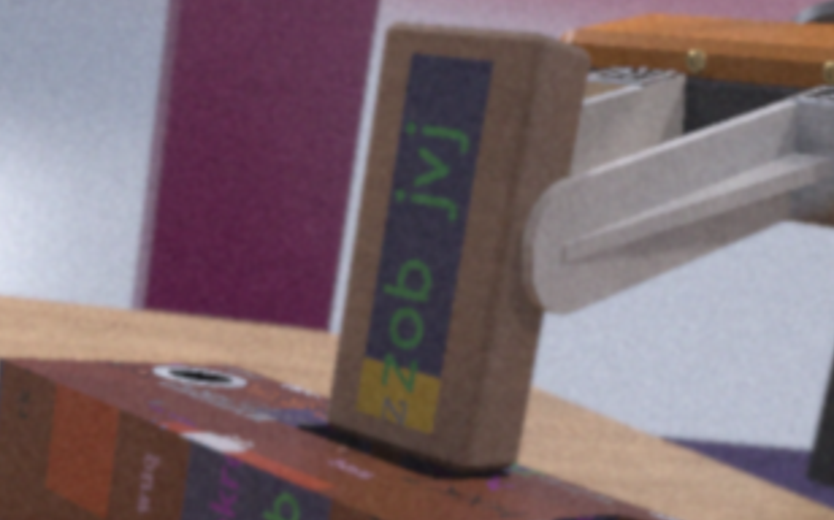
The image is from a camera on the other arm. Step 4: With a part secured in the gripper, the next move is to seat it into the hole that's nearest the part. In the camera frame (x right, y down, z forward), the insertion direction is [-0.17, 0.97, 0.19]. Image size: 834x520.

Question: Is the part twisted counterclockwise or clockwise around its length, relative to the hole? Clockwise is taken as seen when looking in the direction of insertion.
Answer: counterclockwise

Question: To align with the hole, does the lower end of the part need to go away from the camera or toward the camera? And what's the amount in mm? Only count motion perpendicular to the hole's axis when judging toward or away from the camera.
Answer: Unclear from this view: somewhere between 6 mm toward and 4 mm away. I'd look again from closer, or from another side.
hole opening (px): (401, 450)
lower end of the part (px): (418, 448)
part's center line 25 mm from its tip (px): (442, 307)
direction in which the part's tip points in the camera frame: [-0.17, 0.97, 0.19]
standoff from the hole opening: 0 mm
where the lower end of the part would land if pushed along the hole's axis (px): (418, 449)
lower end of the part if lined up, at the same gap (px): (401, 449)
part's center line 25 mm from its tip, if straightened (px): (442, 307)
